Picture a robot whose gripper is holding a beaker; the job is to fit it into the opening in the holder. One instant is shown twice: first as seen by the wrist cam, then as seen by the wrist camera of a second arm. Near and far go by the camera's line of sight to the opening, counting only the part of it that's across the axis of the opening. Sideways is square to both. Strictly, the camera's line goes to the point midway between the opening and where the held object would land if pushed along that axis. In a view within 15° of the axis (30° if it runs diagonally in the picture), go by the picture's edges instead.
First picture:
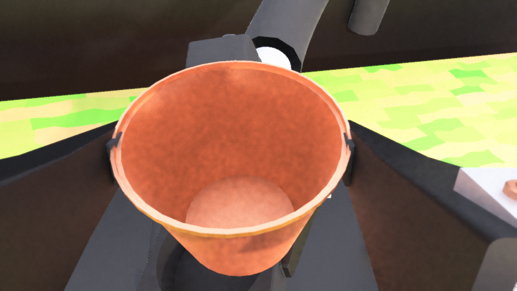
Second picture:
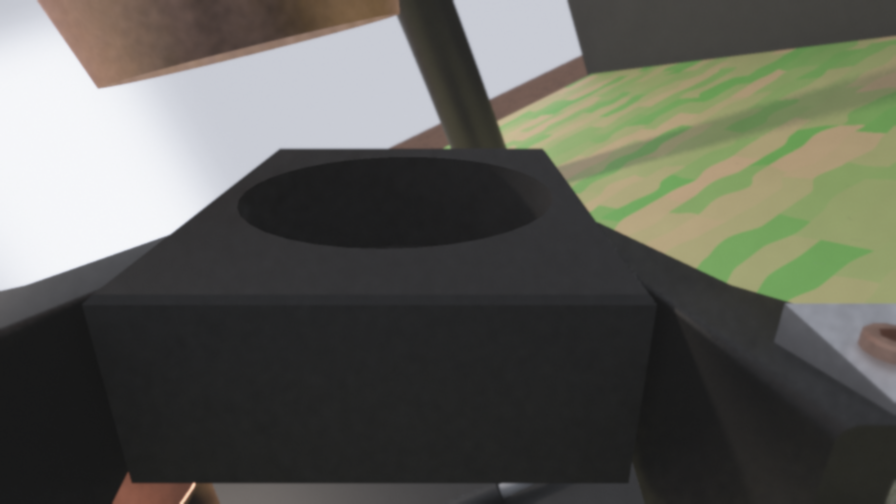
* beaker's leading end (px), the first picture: (240, 219)
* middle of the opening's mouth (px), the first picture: (210, 250)
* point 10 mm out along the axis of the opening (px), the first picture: (204, 241)
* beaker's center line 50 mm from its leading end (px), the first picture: (233, 145)
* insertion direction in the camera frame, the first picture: [0.23, 0.68, 0.69]
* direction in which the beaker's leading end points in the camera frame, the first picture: [0.01, 0.67, 0.74]
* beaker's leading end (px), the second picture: (257, 50)
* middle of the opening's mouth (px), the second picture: (398, 191)
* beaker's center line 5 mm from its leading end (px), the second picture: (246, 20)
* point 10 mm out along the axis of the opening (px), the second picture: (396, 141)
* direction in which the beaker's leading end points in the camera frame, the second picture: [0.23, 0.90, 0.37]
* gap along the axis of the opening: 26.7 mm
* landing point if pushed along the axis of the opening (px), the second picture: (274, 196)
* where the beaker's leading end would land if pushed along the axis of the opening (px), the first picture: (254, 246)

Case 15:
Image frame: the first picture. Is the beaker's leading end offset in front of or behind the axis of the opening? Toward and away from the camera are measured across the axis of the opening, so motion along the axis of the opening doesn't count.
in front

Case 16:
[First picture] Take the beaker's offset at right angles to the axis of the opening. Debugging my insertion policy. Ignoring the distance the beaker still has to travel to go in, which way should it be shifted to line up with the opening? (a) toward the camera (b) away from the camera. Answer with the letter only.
b

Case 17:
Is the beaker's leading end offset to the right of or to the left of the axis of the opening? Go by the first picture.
right

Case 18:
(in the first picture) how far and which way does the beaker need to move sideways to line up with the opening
20.1 mm left

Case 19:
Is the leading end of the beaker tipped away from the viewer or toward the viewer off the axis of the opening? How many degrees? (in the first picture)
away, 9 deg

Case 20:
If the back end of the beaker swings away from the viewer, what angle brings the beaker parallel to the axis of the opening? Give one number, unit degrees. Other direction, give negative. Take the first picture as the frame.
9

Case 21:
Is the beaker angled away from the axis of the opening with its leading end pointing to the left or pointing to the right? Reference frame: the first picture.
left

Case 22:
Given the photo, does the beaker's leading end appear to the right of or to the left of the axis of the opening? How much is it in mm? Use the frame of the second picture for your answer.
left, 23.8 mm

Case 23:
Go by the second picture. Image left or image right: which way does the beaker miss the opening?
Image left
